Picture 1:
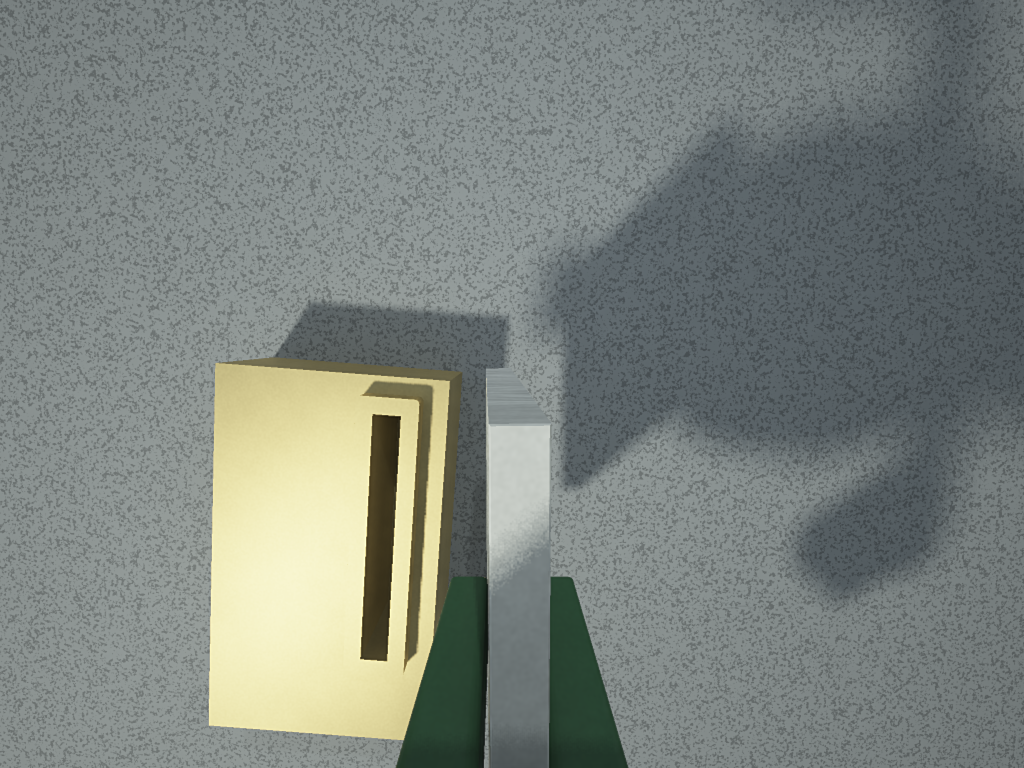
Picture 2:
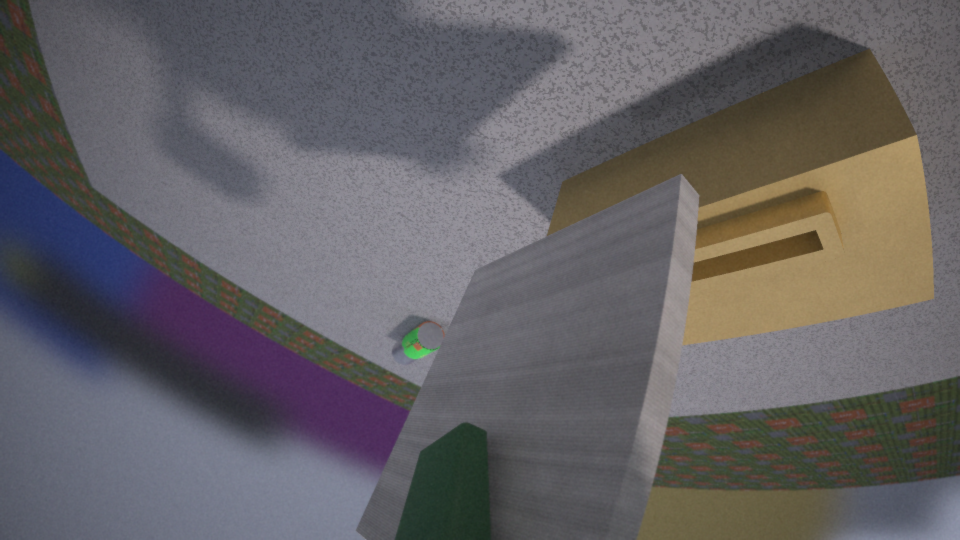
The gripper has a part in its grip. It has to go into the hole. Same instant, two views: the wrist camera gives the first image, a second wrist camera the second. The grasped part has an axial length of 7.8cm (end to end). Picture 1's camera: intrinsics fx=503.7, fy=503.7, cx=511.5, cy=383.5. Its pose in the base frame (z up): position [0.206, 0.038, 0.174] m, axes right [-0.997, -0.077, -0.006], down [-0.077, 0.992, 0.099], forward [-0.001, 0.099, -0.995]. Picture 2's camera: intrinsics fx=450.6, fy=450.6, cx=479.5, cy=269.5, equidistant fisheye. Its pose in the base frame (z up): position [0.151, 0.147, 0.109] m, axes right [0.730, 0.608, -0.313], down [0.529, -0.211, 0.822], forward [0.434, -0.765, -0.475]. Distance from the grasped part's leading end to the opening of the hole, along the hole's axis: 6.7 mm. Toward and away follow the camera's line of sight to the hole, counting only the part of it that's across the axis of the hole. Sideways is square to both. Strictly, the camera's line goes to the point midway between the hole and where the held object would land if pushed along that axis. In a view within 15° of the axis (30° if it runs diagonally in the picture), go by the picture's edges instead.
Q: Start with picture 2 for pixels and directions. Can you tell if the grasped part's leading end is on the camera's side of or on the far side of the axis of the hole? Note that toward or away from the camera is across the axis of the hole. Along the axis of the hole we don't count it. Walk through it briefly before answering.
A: Picture 2: leading end at (566, 238), hole at (692, 272)
Picture 1: leading end at (498, 500), hole at (380, 540)
Let g be the gap along the axis, d the offset away from picture 2's camera, and s the offset to the right in picture 2
s ≈ -32.5 mm
In picture 2 it looks -5.5 mm out along the axis: 0.83 g + 0.55 d + 0.09 s = -5.5
In picture 1 it looks 20.0 mm across the axis (right is positive): -0.99 d - 0.17 s = 20.0
Solving: g = 6.6 mm, d = -14.6 mm
Answer: camera's side
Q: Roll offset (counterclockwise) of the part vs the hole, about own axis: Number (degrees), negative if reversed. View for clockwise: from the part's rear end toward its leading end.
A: 4
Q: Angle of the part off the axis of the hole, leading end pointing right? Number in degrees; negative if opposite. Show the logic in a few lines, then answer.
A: Leading end at (566, 238)
30 mm back along its center line: (526, 352)
If it were straight, that would be at (532, 356)
The difference has a component of 6.0 px left
At about 4.87 px/mm, that's 6.0 / 4.87 = 1.2 mm
Its rear end leans asin(1.2 / 30) = 2° that way, so its leading end points right
Answer: 2
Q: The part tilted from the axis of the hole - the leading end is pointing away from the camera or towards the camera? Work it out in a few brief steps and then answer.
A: If it were straight, the part would be seen about 54° from end-on
It's seen about 52° from end-on
Its rear end leans 54 - 52 = 2° towards the camera, so its leading end points away from the camera
Answer: away
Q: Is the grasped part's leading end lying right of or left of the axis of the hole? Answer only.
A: left
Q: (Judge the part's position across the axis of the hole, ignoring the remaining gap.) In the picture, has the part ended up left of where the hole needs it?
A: Yes
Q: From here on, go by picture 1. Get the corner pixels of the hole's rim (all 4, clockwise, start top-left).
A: (372, 414), (400, 416), (387, 661), (360, 659)
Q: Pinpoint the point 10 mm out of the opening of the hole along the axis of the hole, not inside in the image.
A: (369, 556)
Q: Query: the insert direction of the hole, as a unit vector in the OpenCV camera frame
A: [0.01, -0.10, 1.00]
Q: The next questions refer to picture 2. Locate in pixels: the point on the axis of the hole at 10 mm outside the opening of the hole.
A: (689, 305)
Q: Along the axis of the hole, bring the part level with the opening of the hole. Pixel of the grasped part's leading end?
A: (571, 217)
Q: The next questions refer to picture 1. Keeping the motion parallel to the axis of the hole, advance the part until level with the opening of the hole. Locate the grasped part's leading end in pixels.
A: (499, 492)
